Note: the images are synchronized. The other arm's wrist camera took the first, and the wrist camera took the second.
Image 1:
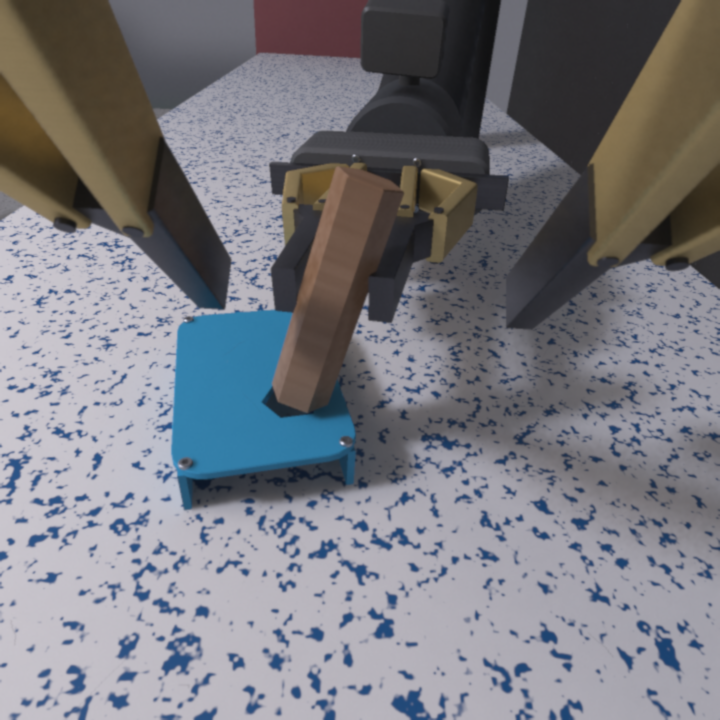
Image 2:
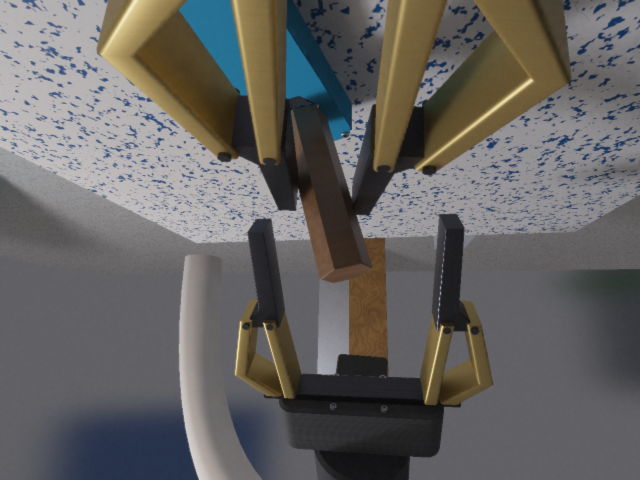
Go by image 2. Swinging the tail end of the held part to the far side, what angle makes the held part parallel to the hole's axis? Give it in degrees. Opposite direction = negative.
9
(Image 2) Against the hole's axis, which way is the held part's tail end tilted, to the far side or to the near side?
Near side
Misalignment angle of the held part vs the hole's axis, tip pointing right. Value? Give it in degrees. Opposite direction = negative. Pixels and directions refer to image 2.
-14
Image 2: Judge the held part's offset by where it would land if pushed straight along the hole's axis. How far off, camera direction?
1.9 mm too far from the camera.
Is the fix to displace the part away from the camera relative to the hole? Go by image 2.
No
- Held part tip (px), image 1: (299, 395)
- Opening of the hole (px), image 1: (292, 398)
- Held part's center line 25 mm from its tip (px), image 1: (316, 344)
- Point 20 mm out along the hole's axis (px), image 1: (291, 359)
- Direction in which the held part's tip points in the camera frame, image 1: [-0.32, 0.83, 0.46]
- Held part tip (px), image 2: (304, 120)
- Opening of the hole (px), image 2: (298, 111)
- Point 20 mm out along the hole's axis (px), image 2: (296, 143)
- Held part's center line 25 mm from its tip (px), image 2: (314, 156)
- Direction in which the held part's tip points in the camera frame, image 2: [-0.23, -0.89, 0.39]
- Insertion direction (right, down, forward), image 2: [0.02, -0.96, 0.26]
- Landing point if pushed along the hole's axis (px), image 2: (304, 113)
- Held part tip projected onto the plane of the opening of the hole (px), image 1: (299, 402)
